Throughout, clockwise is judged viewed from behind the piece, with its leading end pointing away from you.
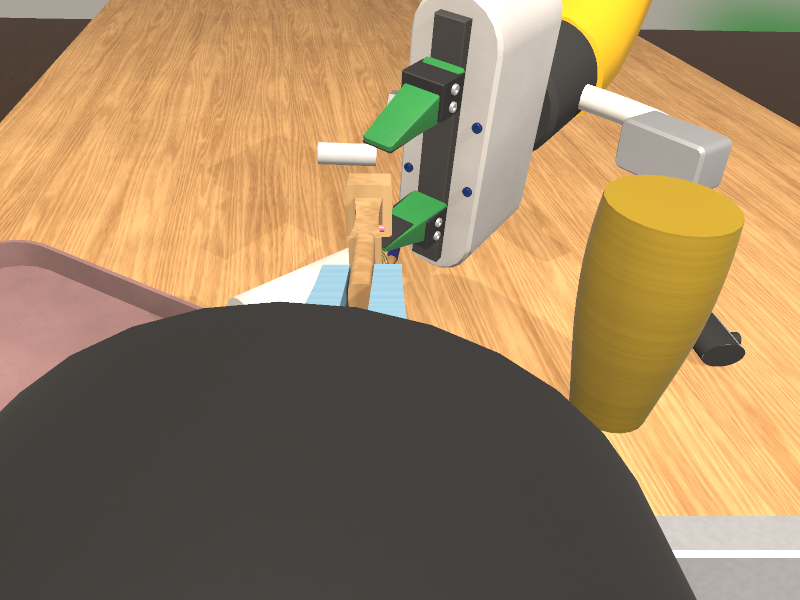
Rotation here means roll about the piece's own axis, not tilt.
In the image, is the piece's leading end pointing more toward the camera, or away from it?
away
